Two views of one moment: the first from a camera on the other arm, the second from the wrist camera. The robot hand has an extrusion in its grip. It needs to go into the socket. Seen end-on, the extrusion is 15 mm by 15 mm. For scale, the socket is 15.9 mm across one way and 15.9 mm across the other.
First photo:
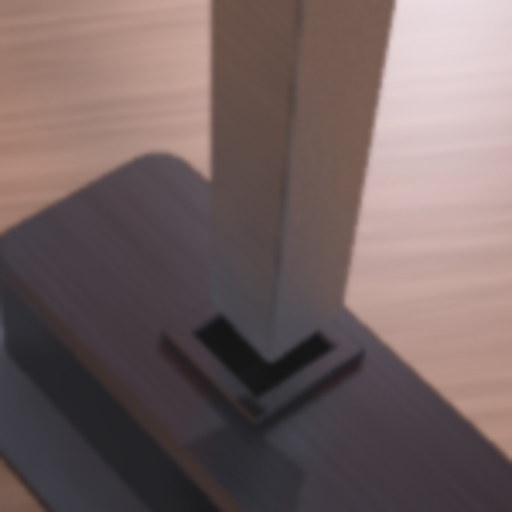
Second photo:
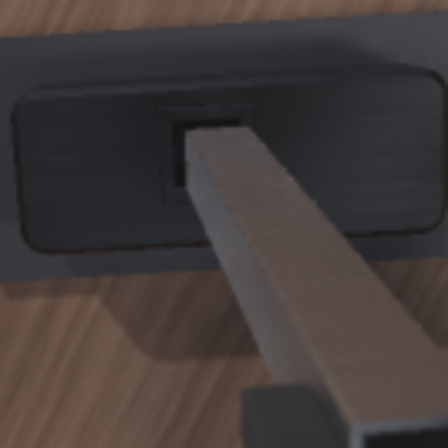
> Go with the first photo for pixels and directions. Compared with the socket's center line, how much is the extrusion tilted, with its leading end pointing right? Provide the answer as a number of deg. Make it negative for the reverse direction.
+1
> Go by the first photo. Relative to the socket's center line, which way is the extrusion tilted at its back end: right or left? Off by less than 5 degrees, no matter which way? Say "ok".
ok
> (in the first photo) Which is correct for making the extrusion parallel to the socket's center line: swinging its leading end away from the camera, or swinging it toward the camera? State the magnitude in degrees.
Toward, 8 degrees
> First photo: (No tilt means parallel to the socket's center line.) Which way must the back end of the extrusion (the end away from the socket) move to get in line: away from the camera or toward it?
Away from the camera
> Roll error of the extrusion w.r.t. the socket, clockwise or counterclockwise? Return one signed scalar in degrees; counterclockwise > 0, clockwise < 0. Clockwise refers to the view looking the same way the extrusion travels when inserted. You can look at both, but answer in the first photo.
0
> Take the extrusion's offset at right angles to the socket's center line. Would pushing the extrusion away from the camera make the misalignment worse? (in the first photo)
No
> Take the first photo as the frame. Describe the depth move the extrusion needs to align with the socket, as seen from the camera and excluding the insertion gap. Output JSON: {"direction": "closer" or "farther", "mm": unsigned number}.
{"direction": "farther", "mm": 1.1}
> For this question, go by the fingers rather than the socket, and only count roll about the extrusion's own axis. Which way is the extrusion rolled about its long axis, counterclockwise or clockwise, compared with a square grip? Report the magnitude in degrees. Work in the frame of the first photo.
0 degrees
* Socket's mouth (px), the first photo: (263, 339)
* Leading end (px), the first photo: (276, 303)
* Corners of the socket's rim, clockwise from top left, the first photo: (193, 332), (268, 285), (334, 346), (257, 396)
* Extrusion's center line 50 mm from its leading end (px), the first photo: (296, 69)
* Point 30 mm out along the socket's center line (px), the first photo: (279, 203)
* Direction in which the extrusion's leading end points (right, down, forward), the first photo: [0.02, 0.39, 0.92]
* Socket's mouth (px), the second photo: (208, 154)
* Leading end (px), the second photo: (218, 159)
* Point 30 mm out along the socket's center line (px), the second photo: (217, 174)
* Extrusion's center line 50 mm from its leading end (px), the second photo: (262, 229)
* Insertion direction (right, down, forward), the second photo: [0.01, -0.22, 0.98]
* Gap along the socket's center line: 10.3 mm
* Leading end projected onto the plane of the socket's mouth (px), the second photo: (215, 153)
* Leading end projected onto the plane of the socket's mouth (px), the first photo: (270, 345)
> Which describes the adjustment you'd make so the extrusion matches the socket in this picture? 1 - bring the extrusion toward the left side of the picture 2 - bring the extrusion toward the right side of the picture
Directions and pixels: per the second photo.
1
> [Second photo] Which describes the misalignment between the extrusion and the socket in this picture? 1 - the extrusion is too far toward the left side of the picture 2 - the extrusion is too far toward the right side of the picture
2
